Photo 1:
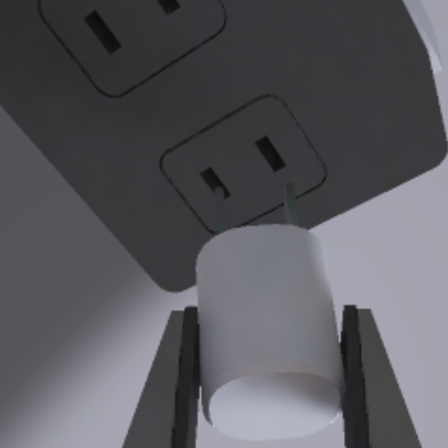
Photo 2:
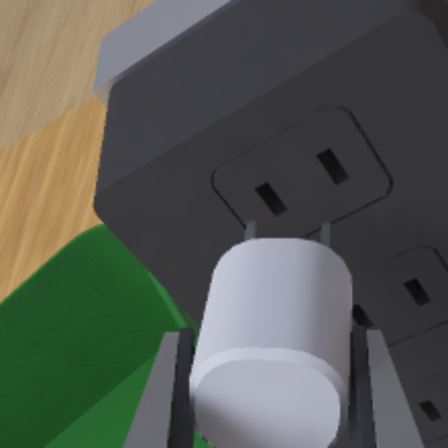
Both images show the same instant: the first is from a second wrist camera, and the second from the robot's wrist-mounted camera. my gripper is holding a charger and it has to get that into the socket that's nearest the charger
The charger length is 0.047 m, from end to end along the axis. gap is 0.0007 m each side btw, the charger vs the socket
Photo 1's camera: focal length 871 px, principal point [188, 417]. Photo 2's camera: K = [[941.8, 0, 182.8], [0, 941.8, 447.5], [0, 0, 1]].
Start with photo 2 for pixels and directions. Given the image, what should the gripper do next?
Tilt the charger's back end 5 degrees right and 10 degrees away from the camera, pivoting on its tip. Turn it 31 degrees counterclockwise, as seen from its back end. Move the charger 3 mm right and 2 mm toward the camera. Then slide it straight in.
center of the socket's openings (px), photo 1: [242, 169]
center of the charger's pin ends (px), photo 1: [254, 196]
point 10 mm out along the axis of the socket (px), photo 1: [240, 198]
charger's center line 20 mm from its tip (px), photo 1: [261, 277]
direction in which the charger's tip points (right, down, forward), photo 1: [-0.02, -0.83, 0.55]
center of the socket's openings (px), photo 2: [301, 183]
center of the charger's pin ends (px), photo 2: [288, 236]
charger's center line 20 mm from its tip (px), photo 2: [280, 301]
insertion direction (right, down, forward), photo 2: [0.03, -0.79, 0.61]
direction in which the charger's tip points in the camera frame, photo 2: [0.15, -0.68, 0.72]
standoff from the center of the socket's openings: 12 mm
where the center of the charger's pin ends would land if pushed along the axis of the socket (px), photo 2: [286, 192]
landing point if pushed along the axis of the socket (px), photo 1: [256, 160]
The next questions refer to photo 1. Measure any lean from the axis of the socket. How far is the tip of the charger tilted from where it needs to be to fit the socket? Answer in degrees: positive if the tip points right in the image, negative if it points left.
-7°
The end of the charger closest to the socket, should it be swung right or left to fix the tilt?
It should be swung right.
